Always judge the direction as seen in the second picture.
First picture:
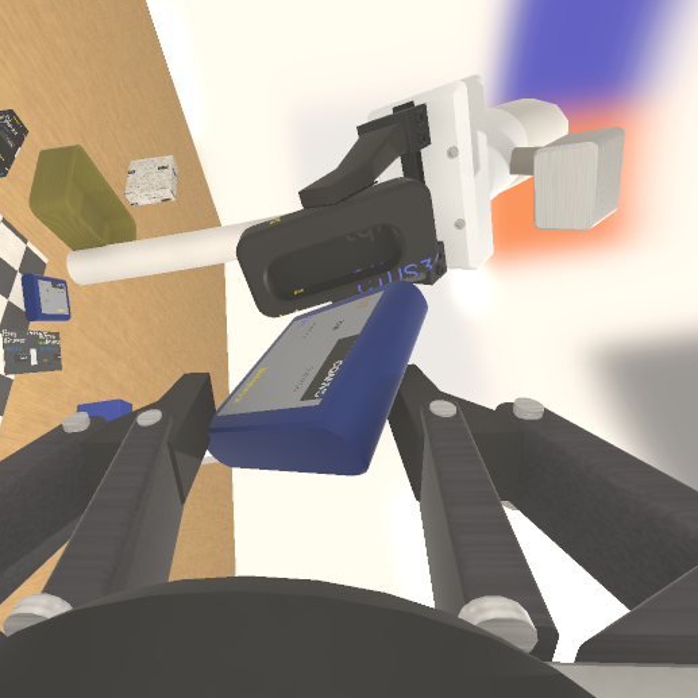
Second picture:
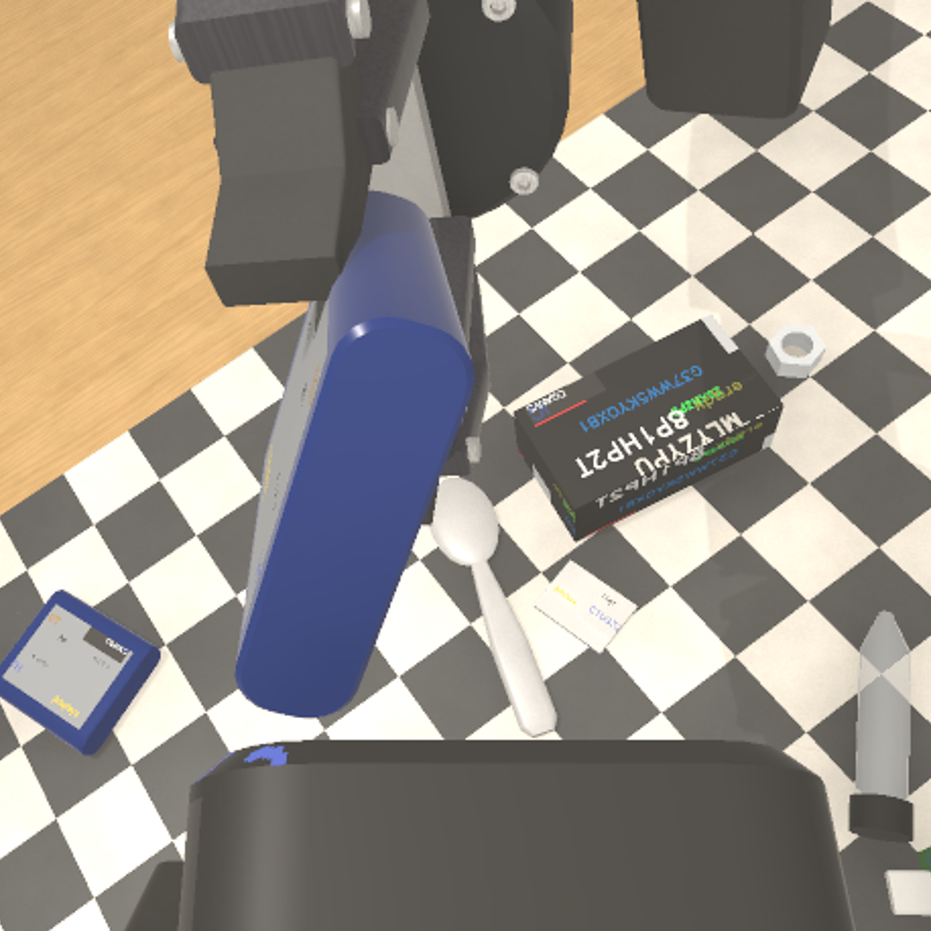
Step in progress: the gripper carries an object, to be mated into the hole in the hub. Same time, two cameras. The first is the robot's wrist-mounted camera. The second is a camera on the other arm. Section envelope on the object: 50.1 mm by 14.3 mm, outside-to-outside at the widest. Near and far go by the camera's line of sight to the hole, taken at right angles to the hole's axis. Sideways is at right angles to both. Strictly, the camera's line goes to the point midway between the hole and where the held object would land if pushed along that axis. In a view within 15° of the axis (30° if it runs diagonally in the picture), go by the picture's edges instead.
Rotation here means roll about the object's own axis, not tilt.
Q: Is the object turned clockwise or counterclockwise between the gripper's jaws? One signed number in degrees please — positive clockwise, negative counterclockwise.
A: 33

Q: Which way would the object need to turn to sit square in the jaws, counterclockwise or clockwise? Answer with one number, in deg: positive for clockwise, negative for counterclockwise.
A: -33

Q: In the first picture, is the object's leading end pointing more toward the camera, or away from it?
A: Away
